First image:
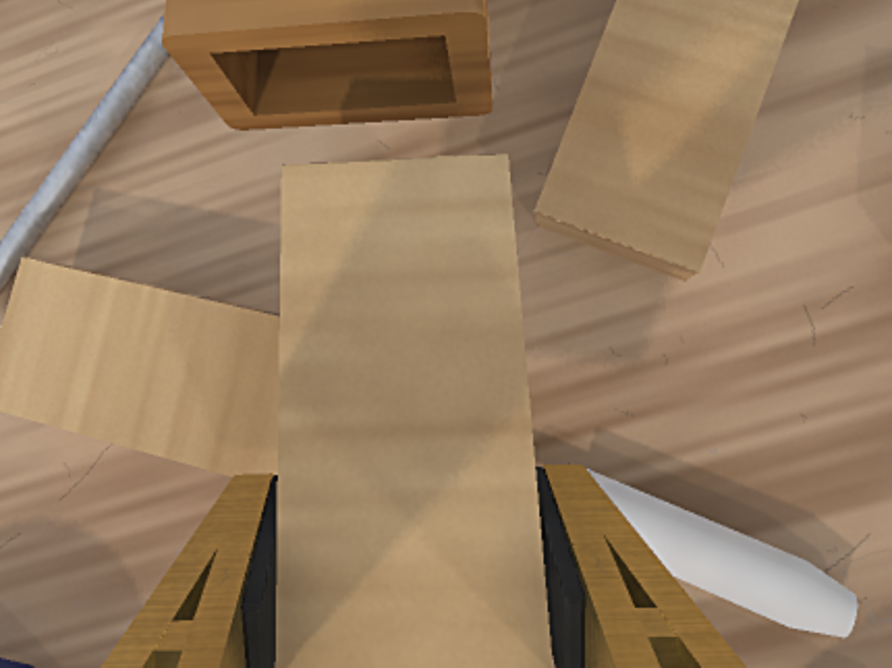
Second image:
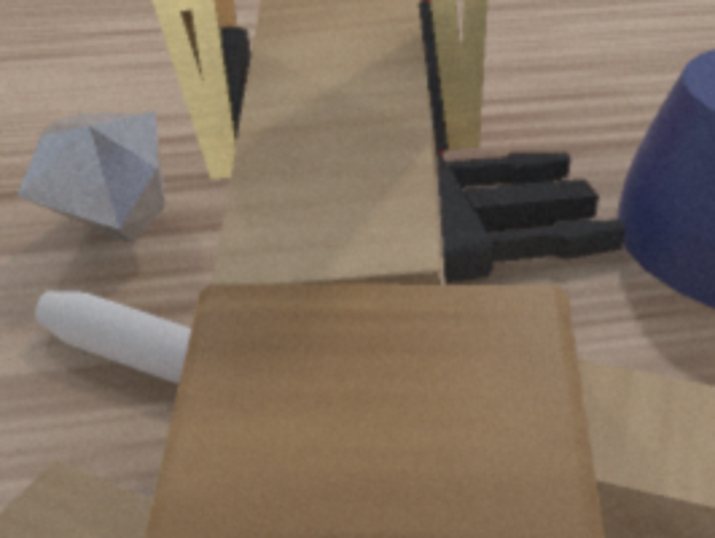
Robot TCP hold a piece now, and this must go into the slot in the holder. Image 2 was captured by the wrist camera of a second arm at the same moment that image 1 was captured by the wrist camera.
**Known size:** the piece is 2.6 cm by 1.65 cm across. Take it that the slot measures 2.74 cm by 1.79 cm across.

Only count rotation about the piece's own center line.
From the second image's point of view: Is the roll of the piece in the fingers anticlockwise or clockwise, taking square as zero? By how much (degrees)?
2° clockwise
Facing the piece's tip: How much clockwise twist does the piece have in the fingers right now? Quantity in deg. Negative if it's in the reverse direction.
2
